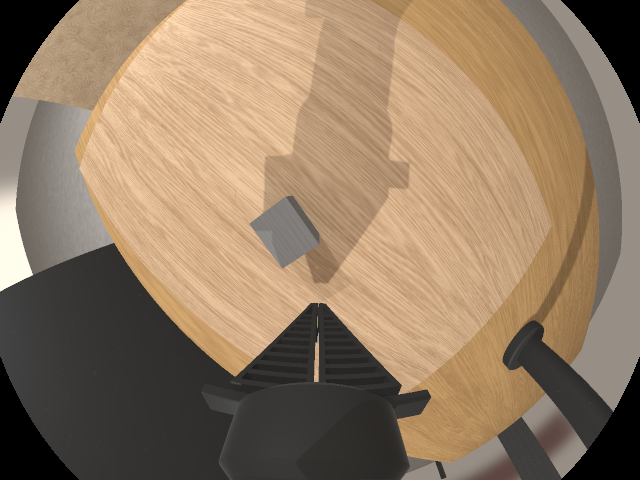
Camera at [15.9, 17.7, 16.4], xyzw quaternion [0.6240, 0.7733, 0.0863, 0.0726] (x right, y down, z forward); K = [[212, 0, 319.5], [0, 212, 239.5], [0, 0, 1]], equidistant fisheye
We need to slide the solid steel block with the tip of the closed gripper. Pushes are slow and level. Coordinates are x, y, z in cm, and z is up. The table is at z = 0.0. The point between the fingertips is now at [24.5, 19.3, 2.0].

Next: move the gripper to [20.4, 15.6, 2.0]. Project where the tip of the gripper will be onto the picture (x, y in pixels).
[278, 247]

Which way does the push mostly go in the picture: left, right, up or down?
up

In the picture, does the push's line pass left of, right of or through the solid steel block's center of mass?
Left of it

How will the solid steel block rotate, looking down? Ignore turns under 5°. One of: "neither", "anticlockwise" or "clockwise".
clockwise
